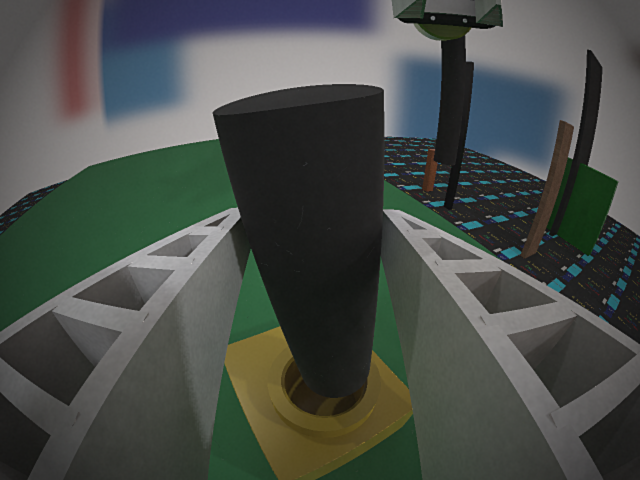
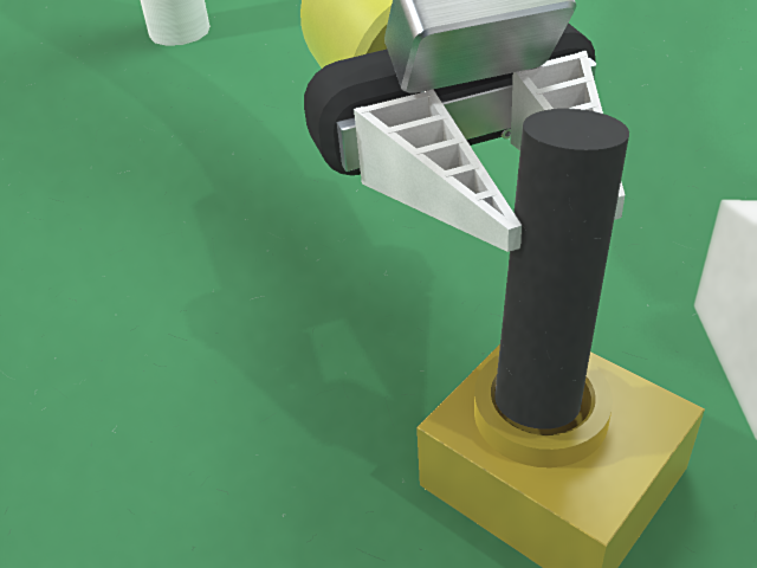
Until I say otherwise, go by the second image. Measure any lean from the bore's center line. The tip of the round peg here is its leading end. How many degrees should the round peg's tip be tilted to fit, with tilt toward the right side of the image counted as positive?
2°
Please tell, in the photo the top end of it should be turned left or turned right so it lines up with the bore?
left
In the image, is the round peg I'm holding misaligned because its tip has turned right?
No
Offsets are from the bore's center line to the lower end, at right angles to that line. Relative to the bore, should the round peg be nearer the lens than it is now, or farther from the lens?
Farther
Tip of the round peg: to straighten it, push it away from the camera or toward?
Away
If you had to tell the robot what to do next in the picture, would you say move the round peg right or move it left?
I'd say move it right.
